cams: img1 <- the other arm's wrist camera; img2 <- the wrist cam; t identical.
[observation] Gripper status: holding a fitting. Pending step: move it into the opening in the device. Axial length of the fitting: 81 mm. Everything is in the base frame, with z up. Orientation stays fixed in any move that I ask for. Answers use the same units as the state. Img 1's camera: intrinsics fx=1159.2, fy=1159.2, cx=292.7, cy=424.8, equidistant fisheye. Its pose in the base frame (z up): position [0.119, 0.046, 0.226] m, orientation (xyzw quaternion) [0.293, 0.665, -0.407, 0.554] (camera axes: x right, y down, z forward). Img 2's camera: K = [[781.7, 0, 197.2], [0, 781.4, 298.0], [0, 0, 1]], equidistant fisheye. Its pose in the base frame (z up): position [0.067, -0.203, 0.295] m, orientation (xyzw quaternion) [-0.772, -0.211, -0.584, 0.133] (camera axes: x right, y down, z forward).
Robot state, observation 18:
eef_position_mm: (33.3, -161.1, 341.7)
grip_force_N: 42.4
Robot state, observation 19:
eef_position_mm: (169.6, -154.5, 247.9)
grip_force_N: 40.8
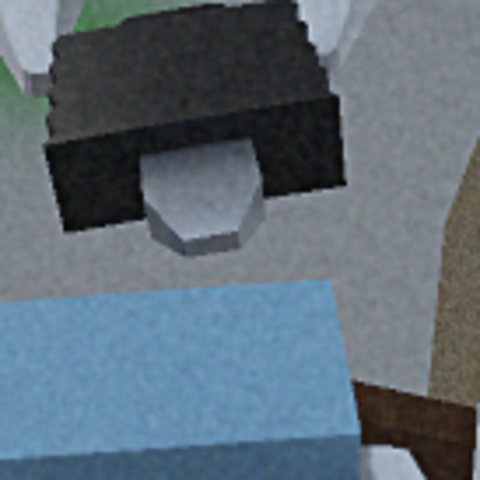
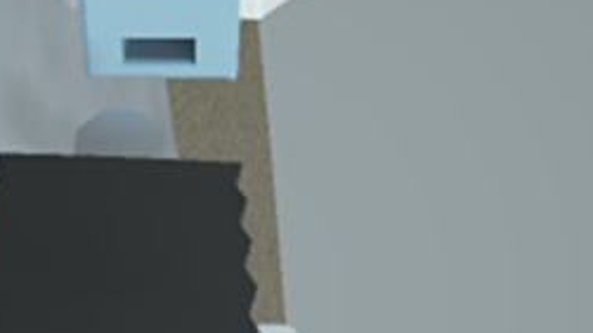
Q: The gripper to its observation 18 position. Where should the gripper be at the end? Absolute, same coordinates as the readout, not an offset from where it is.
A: (33.3, -161.1, 341.7)
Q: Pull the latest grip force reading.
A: 40.8 N
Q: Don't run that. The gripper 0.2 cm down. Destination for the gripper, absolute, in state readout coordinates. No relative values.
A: (169.6, -154.5, 245.9)
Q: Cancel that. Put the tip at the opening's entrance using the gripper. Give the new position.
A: (179.0, -125.3, 247.4)
